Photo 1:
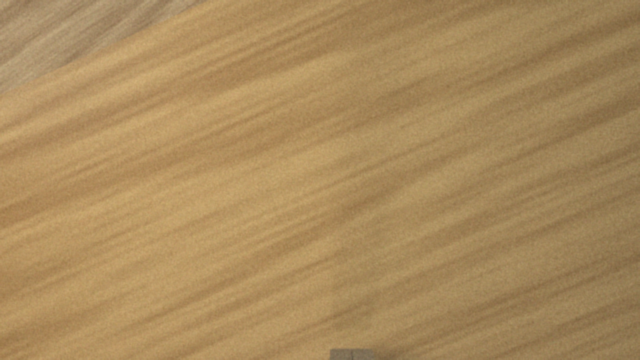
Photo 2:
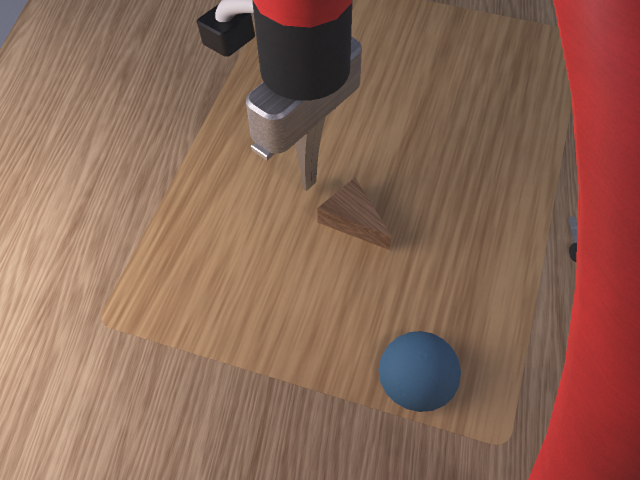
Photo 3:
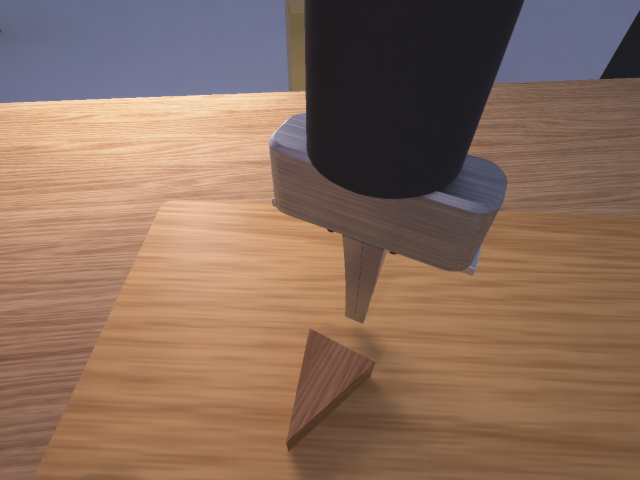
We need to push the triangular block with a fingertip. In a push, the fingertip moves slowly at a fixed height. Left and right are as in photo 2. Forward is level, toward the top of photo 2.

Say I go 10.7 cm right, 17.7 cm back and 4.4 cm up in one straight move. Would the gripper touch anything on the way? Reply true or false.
true
